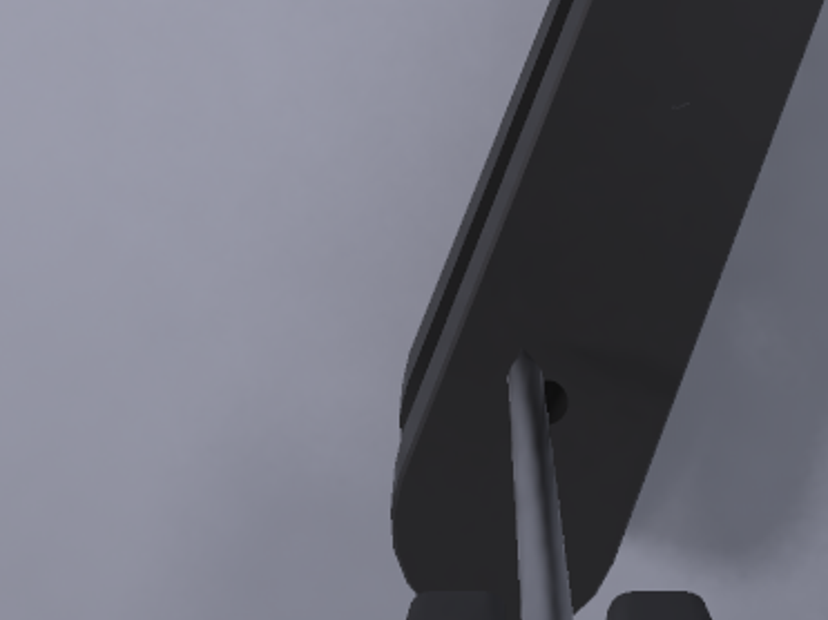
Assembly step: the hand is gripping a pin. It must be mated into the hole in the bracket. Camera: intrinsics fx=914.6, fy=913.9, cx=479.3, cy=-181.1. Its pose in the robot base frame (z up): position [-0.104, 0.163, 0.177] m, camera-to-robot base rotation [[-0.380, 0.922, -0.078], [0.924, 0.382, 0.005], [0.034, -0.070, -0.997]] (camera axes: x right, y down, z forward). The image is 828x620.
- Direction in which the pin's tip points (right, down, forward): [0.00, 0.07, 1.00]
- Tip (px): [523, 351]

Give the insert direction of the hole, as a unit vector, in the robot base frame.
[0.00, 0.00, -1.00]

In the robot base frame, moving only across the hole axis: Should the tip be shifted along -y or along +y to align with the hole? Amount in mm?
+y, 4.9 mm
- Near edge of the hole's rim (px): [542, 380]

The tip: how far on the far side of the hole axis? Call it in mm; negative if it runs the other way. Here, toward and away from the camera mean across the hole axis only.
-7.0

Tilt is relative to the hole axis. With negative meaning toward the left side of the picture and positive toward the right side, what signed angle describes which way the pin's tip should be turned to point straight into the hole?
-2°

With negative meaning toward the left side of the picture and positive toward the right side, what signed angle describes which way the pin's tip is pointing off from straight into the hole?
+2°
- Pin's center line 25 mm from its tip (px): [541, 556]
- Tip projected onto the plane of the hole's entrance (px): [519, 329]
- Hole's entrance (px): [546, 402]

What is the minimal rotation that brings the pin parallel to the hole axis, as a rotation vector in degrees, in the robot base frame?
[-2, -1, 0]
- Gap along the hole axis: 4.0 mm
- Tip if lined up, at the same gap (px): [551, 427]
